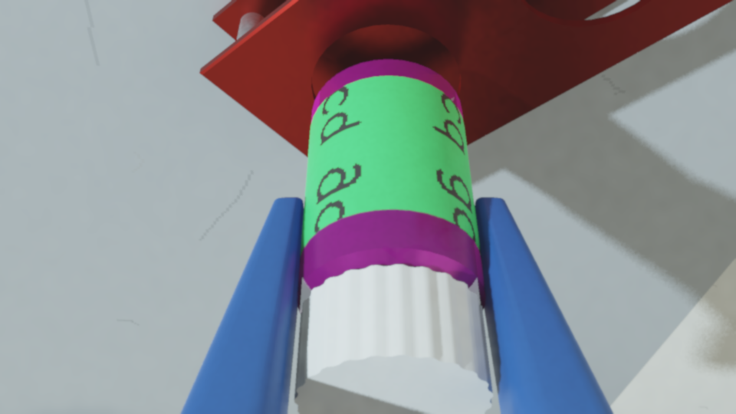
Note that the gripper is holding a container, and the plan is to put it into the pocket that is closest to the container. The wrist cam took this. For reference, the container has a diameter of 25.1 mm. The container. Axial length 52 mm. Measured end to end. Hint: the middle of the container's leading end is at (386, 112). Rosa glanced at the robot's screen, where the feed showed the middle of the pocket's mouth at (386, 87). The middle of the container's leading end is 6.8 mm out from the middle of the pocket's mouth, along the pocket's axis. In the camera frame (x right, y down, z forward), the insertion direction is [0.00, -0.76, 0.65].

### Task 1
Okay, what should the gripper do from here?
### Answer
It's lined up and straight, so slide it straight in.
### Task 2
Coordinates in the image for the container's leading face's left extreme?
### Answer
(324, 113)
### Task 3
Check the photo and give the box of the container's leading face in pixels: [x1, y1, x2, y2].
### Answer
[324, 61, 448, 156]
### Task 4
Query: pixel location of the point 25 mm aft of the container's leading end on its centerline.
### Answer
(389, 226)
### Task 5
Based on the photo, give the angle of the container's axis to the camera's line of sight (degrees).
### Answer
42
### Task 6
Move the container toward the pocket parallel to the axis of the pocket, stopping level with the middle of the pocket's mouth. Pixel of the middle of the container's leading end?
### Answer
(385, 86)
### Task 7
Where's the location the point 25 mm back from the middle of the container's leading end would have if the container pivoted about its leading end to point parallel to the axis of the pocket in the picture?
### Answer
(389, 227)
